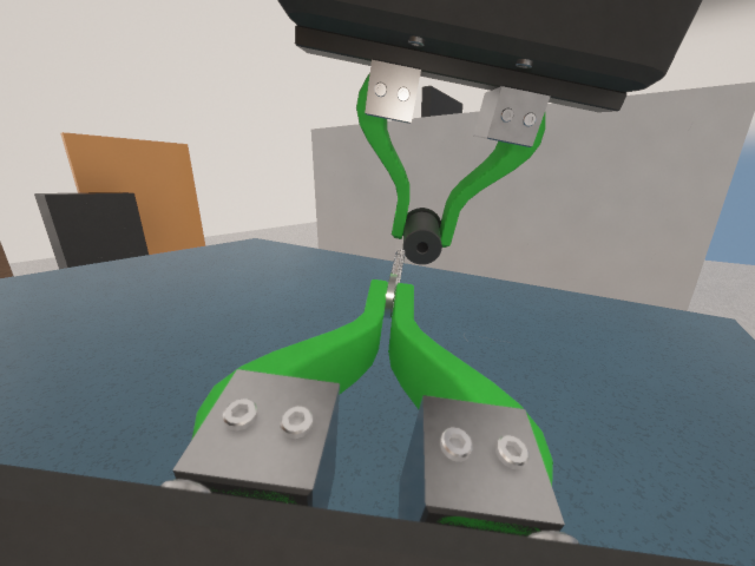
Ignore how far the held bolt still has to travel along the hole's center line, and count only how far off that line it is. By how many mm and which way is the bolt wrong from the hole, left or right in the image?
9.0 mm left
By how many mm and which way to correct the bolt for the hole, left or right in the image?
9.0 mm right
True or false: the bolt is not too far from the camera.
False
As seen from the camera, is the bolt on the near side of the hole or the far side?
far
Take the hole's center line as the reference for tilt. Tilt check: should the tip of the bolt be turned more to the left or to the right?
left
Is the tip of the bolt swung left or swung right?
It's swung right.
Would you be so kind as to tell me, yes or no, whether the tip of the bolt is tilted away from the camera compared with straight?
Yes
